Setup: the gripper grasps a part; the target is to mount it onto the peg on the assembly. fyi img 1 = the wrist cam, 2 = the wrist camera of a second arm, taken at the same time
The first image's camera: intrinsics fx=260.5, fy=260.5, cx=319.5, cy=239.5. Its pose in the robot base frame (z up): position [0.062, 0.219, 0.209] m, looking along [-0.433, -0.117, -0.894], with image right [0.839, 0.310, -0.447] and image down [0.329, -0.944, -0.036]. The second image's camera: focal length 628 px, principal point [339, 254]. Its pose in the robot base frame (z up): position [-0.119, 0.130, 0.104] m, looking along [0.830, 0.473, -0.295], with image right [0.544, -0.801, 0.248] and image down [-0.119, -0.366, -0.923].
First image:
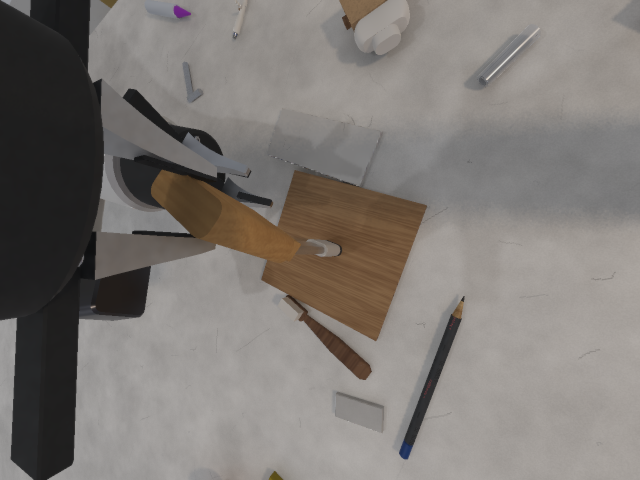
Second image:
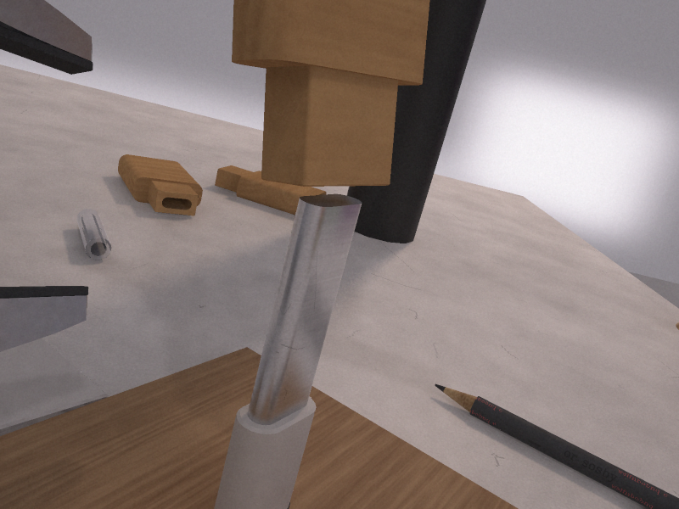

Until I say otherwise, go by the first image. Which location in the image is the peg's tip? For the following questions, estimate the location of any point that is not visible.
[281, 247]
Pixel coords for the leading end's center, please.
[282, 243]
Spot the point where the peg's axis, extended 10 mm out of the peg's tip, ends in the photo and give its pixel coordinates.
[271, 246]
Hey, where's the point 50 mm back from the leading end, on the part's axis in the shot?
[222, 215]
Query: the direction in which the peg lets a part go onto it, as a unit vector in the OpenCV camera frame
[0.45, 0.04, 0.89]
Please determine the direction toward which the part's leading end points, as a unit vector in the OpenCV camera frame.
[0.37, 0.24, 0.90]
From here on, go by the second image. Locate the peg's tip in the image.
[332, 200]
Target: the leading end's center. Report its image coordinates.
[327, 182]
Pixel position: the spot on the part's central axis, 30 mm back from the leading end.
[338, 11]
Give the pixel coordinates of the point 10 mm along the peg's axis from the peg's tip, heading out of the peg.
[345, 146]
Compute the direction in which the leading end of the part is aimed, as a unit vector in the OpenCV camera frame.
[-0.07, 0.98, 0.19]
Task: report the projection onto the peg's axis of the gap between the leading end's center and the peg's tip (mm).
2 mm
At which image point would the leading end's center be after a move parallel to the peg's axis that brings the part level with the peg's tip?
[324, 194]
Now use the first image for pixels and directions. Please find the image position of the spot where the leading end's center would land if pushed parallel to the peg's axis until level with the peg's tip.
[284, 243]
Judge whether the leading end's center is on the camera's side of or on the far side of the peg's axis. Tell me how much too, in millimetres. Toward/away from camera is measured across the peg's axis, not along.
Camera's side, 2 mm
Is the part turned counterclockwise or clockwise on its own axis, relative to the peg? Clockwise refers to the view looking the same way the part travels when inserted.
Clockwise
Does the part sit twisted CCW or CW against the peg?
It sits twisted 11.9° CW.
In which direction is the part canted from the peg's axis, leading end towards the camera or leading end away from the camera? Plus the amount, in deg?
Away, 3.8 degrees
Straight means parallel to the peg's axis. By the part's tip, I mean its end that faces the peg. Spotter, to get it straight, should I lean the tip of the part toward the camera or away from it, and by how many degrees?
Toward the camera, 3.8°
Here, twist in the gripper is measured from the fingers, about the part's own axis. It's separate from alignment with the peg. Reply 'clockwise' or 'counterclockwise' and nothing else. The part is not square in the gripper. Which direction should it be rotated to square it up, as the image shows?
counterclockwise
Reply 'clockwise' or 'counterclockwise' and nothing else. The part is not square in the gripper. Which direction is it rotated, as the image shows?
clockwise
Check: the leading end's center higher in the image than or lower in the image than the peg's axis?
Higher
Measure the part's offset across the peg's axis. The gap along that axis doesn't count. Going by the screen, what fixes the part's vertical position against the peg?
Bring it lower
